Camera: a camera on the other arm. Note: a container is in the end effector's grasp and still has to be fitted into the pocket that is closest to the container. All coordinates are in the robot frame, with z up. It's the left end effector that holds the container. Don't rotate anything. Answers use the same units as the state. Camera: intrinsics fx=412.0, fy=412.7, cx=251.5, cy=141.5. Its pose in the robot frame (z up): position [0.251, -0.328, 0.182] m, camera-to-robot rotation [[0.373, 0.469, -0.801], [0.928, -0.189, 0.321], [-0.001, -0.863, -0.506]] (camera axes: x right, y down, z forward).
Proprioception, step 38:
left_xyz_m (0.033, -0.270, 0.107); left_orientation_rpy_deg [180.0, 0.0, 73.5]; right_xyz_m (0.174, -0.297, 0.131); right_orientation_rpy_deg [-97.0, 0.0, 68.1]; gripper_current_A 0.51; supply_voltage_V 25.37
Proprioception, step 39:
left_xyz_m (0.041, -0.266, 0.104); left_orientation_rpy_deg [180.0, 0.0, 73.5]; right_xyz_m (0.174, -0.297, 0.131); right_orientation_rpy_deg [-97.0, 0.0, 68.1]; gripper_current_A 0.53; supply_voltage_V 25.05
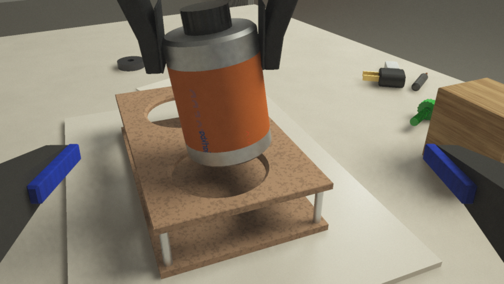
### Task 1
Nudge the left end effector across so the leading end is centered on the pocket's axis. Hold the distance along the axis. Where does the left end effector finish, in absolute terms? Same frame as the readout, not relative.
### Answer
(0.042, -0.274, 0.104)
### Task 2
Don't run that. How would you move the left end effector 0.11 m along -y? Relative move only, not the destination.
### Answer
(0.000, -0.110, 0.000)
